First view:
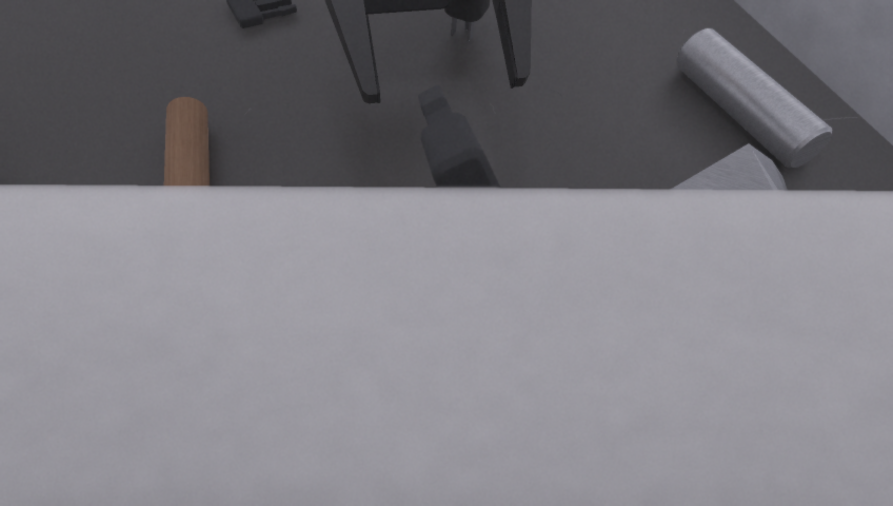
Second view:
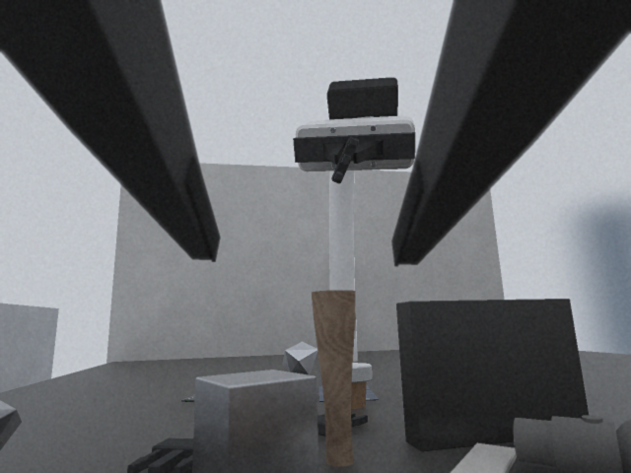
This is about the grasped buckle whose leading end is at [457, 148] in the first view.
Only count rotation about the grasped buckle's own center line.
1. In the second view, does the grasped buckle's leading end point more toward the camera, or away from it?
toward
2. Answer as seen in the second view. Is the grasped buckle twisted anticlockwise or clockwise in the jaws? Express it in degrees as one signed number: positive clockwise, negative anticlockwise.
25
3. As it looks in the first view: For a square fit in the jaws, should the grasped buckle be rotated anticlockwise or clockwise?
clockwise
